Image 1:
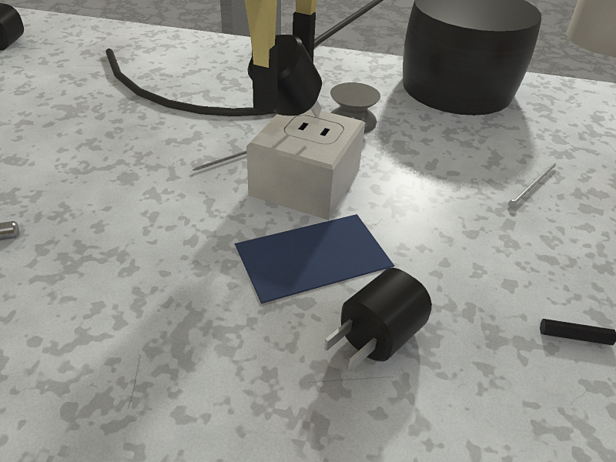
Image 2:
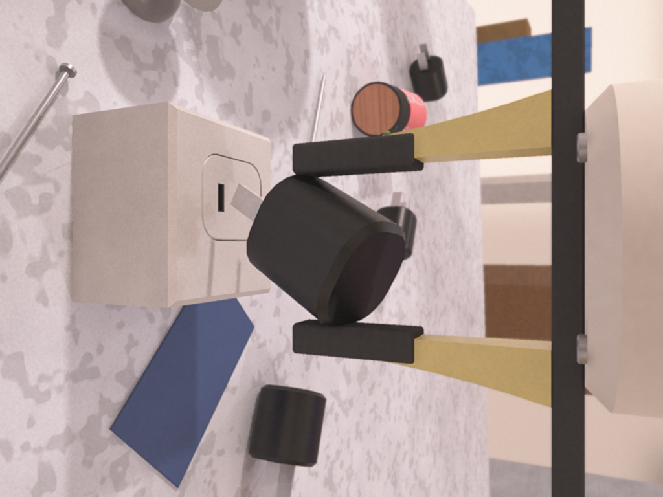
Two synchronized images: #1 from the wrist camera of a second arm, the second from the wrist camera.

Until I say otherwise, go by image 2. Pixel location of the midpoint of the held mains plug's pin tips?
(253, 196)
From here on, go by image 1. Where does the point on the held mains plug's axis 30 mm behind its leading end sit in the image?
(285, 76)
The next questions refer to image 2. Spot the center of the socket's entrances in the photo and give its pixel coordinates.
(234, 199)
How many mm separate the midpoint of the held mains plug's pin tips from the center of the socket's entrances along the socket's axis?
8.9 mm
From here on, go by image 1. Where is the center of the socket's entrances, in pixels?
(314, 129)
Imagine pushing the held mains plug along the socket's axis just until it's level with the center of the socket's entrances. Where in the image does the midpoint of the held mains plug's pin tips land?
(307, 127)
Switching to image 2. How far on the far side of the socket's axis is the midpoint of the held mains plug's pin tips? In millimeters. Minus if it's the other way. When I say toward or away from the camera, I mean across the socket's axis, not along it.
-3.8
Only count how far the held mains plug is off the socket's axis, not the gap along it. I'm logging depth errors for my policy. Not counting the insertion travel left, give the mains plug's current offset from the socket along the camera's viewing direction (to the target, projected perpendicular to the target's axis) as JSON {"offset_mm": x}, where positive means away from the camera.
{"offset_mm": -3.8}
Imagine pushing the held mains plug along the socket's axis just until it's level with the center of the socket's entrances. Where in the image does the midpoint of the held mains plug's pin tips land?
(226, 198)
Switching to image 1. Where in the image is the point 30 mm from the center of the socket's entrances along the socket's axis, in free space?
(317, 77)
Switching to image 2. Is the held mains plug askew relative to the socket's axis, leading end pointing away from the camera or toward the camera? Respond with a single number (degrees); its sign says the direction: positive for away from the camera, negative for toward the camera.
19
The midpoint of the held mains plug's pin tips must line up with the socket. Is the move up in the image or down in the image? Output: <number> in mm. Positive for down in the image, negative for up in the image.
0.6
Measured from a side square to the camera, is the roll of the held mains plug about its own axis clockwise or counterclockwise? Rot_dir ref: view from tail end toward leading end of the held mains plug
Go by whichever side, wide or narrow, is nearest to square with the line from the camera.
Counterclockwise
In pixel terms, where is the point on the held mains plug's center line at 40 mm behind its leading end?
(353, 268)
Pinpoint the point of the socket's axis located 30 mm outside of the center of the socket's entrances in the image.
(327, 195)
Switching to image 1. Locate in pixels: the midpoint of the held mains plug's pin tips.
(308, 112)
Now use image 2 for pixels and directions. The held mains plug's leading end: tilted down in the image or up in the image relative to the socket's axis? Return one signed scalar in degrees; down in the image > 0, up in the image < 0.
-27
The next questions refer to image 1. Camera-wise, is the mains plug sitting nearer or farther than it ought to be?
farther
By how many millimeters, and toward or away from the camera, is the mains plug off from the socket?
1.5 mm away from the camera.
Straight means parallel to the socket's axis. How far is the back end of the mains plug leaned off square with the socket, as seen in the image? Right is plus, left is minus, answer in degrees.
-23°
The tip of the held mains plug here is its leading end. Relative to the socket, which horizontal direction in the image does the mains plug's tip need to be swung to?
Left
